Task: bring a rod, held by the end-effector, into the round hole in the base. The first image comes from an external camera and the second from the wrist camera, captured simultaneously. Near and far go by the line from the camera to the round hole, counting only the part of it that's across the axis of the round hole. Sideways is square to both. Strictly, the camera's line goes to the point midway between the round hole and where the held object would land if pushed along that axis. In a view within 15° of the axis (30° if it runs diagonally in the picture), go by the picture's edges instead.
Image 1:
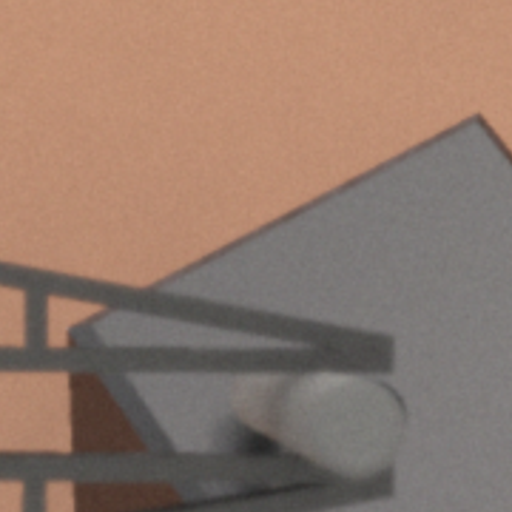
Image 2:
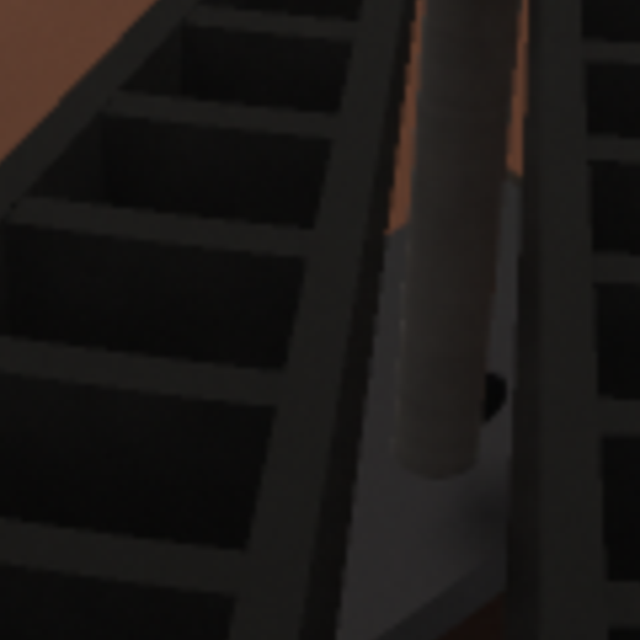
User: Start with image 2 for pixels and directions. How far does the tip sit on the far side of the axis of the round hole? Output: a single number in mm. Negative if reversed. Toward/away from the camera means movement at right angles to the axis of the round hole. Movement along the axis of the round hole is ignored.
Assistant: -8.0
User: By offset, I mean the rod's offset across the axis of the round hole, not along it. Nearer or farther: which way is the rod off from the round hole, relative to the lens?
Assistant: Nearer
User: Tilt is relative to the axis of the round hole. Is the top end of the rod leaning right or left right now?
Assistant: Right
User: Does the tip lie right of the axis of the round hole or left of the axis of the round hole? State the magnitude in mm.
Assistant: 3.7 mm left
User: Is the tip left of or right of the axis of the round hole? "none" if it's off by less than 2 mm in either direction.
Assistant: left
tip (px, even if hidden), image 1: (264, 395)
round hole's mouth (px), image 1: (366, 414)
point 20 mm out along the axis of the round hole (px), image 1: (385, 298)
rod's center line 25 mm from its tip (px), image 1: (289, 404)
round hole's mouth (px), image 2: (463, 403)
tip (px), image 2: (435, 456)
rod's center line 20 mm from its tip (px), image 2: (455, 218)
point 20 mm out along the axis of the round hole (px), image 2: (334, 198)
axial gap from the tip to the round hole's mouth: 3.2 mm
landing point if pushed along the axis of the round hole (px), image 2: (456, 487)
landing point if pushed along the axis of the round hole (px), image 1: (262, 412)
